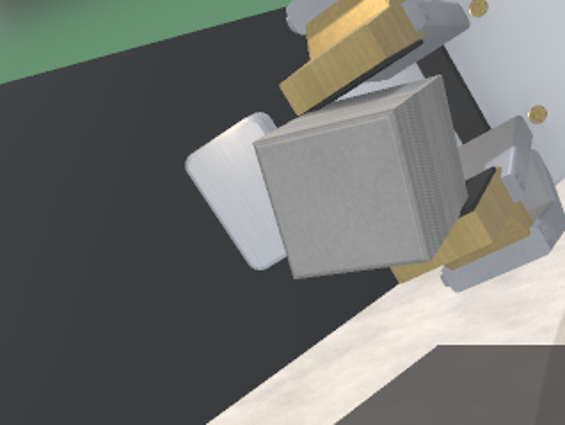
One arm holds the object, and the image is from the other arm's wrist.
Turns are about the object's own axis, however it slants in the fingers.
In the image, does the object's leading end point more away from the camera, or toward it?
toward
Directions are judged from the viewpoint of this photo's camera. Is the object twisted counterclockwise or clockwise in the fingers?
clockwise
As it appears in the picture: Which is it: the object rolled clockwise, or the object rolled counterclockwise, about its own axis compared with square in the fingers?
clockwise
